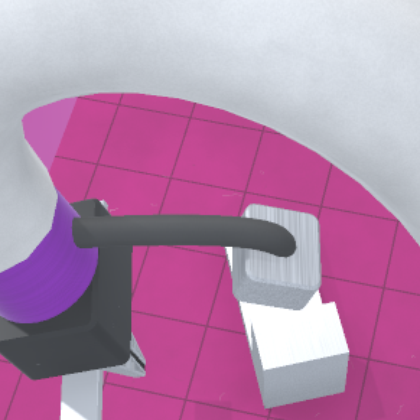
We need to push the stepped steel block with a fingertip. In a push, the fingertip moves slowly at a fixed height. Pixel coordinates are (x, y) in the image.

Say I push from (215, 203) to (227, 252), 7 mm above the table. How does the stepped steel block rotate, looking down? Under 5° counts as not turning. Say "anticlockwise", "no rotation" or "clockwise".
no rotation
